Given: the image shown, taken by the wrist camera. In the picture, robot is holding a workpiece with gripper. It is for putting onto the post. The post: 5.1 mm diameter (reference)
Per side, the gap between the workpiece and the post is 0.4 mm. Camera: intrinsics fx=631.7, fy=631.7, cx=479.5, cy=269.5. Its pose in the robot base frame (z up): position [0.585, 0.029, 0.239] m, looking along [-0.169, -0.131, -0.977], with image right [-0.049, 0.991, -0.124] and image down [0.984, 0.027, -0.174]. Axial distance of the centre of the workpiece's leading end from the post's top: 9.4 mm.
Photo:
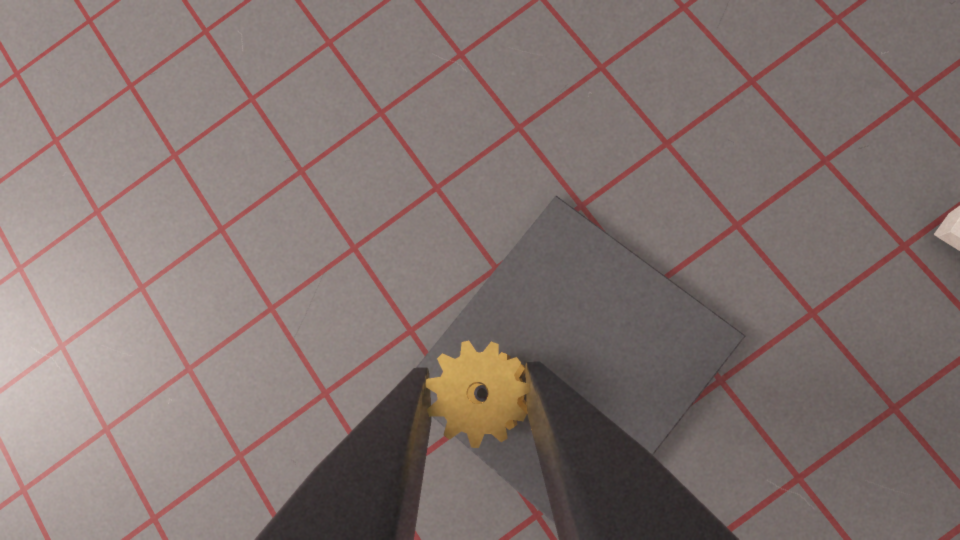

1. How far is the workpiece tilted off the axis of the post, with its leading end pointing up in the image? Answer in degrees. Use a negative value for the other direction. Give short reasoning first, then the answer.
Leading end at (477, 393)
10 mm back along its center line: (477, 393)
If it were straight, that would be at (473, 394)
The difference has a component of 1.2 px up in the image
At about 3.73 px/mm, that's 1.2 / 3.73 = 0.3 mm
Its rear end leans asin(0.3 / 10) = 2° that way, so its leading end points down in the image
So: -2

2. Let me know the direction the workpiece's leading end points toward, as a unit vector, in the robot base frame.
[0.04, -0.12, -0.99]

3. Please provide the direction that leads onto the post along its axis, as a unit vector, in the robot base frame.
[0.00, 0.00, -1.00]

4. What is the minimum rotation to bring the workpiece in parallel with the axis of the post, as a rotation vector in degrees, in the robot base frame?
[7, 2, 0]

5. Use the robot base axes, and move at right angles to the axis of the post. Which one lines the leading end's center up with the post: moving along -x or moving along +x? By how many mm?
0.0 mm

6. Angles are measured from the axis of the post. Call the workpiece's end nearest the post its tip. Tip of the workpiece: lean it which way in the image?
Right

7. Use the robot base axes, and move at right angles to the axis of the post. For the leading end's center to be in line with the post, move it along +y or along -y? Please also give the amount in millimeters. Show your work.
Move right ≈ 0.1 mm, along [-0.05, 1.00, 0.00]
Move down in the image ≈ 0.0 mm, along [1.00, 0.05, 0.00]
y: 0.1 × 1.0 + 0.0 × 0.05 = 0.1 mm
So: +y, 0.1 mm

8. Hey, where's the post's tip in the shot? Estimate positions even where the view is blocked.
(481, 393)

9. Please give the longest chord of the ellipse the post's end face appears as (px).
10 px

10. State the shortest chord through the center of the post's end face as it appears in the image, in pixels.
10 px

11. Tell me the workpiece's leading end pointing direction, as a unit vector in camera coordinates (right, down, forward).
[0.00, 0.21, 0.98]

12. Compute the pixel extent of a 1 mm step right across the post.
3.3

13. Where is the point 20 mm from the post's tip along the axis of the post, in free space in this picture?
(473, 394)

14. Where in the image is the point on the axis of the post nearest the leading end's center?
(477, 393)

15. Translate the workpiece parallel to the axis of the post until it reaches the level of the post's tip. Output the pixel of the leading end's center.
(481, 393)
